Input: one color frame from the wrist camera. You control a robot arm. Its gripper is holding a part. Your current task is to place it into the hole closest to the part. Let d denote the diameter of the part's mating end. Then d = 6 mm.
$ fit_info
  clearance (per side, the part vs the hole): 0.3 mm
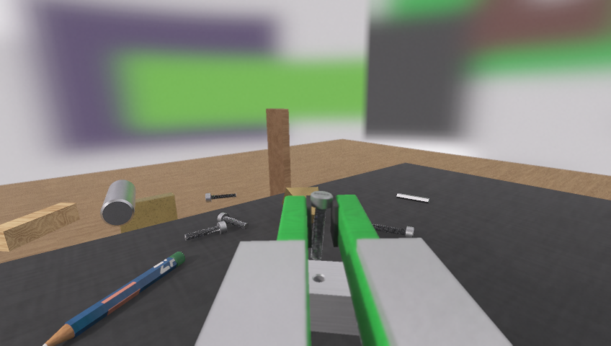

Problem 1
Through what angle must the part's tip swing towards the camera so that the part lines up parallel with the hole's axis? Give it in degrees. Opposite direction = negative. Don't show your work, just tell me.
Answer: -0.3
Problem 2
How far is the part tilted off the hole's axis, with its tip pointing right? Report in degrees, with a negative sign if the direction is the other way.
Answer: -5.1
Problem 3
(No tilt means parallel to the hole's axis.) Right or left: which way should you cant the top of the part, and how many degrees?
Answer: Left, 5.1 degrees
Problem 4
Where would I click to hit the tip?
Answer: (316, 257)
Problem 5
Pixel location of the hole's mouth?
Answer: (319, 278)
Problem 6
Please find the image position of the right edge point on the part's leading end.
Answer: (321, 257)
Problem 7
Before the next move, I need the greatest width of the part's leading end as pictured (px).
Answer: 11
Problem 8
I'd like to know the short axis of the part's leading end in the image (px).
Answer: 6
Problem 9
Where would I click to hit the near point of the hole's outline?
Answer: (319, 281)
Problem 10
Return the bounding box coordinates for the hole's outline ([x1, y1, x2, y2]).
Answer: [313, 274, 324, 281]
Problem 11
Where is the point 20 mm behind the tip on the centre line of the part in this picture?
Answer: (319, 223)
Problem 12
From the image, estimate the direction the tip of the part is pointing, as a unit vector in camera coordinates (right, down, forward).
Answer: [-0.07, 0.97, 0.25]
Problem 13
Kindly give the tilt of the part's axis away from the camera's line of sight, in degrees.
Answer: 59.4
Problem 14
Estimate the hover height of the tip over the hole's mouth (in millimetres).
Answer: 14.4
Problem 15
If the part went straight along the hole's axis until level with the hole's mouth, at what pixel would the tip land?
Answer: (316, 280)
